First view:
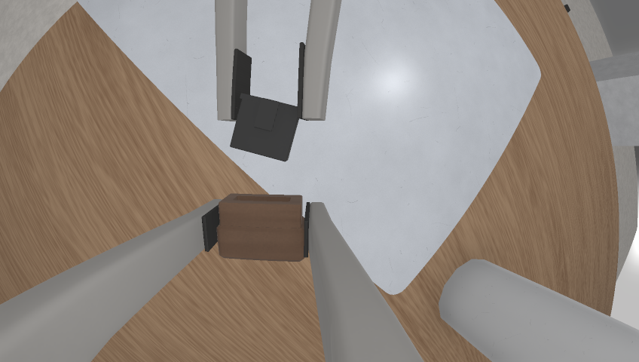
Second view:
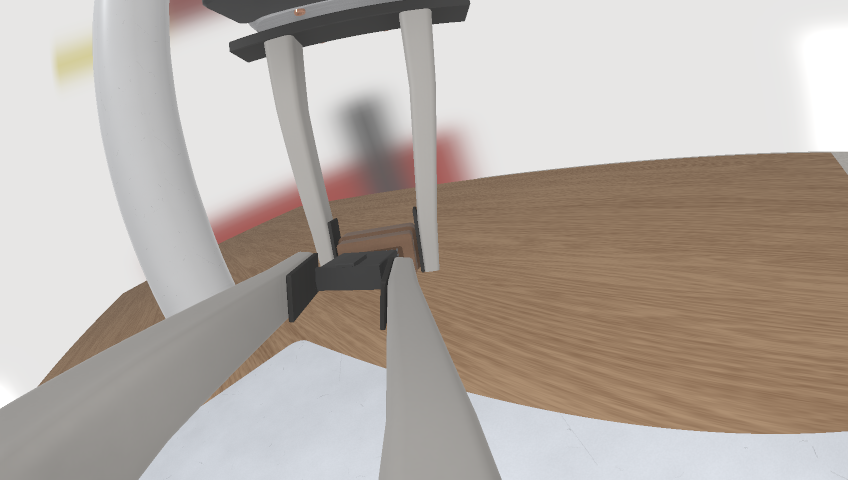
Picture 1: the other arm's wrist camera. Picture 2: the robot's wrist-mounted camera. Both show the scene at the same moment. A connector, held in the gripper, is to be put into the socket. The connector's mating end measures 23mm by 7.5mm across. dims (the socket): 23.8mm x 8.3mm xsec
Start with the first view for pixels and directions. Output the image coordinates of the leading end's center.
(258, 153)
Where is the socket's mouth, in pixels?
(262, 198)
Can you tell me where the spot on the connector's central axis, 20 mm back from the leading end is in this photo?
(272, 104)
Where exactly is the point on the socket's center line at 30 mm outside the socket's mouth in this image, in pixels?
(262, 125)
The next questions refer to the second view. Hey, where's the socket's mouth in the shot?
(376, 259)
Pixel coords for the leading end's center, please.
(370, 260)
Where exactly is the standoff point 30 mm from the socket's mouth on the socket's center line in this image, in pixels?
(366, 279)
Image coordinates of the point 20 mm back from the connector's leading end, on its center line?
(348, 277)
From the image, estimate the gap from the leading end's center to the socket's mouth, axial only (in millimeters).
18.9 mm
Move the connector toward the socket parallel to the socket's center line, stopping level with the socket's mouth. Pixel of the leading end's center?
(375, 250)
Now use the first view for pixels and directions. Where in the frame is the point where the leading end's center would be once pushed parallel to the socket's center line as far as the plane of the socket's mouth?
(259, 200)
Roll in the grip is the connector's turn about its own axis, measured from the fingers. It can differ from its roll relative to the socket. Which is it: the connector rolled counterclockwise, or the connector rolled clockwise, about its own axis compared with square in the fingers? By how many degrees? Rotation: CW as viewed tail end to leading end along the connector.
counterclockwise, 10°
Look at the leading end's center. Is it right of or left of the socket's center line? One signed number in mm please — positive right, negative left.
-1.2
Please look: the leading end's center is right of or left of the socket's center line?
left
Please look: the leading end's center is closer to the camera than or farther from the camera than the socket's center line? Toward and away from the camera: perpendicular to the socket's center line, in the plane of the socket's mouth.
closer
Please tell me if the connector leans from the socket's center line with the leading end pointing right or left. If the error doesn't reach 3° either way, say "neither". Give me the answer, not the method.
left
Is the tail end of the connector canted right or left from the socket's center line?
right
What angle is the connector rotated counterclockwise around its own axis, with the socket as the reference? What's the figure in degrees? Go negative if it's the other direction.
-2
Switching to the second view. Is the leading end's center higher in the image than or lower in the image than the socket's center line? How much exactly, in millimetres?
higher, 4.1 mm
